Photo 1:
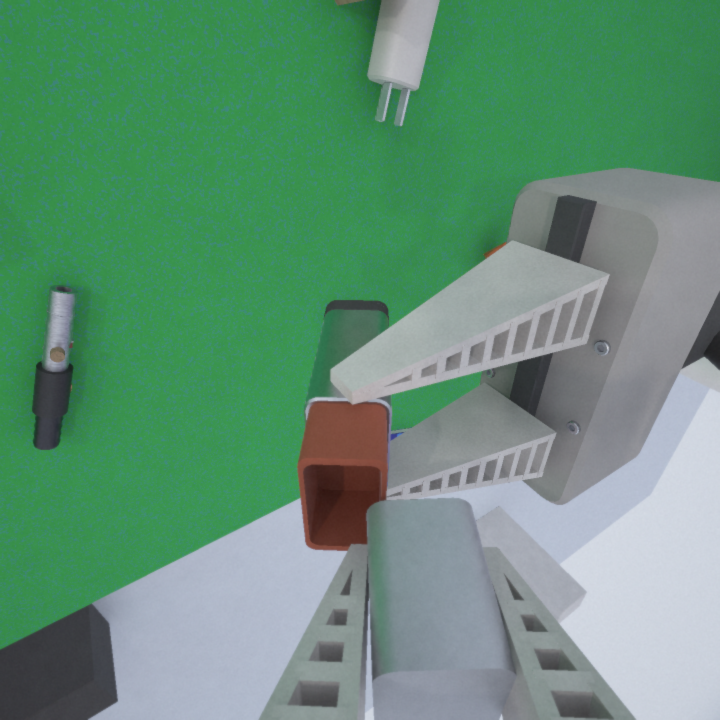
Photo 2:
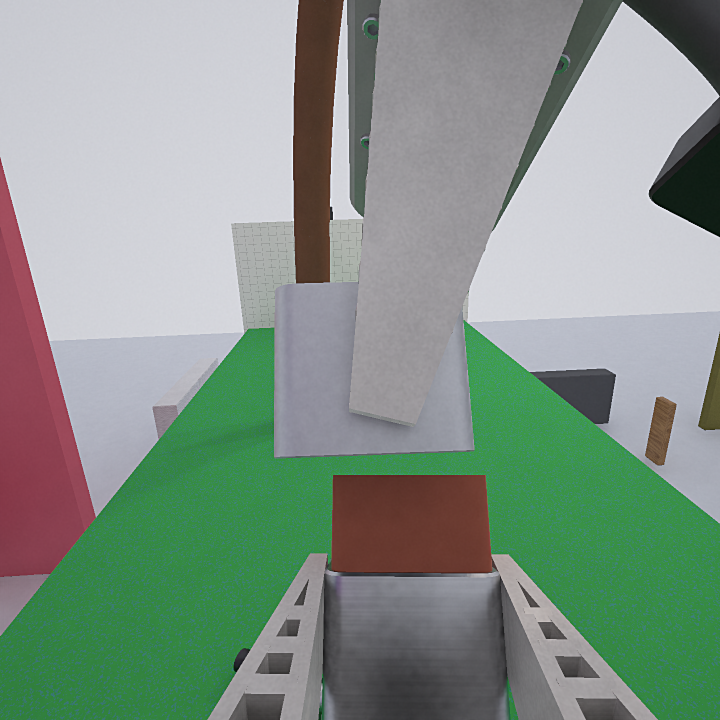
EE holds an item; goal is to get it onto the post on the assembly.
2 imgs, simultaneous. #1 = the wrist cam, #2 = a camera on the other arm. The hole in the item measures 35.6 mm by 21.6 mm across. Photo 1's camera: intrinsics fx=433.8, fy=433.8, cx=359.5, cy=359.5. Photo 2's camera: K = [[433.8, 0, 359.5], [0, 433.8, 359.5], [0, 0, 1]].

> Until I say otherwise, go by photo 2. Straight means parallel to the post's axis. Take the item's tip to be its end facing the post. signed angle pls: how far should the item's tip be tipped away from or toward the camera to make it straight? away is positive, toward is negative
-3.1°
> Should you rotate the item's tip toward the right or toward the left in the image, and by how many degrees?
Toward the left, 1.8°
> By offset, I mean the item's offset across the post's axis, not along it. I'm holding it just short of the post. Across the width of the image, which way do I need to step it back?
To the right.
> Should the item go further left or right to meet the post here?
right
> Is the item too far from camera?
No
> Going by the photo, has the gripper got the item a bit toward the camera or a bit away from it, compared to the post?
A bit toward the camera, 18.7 mm.
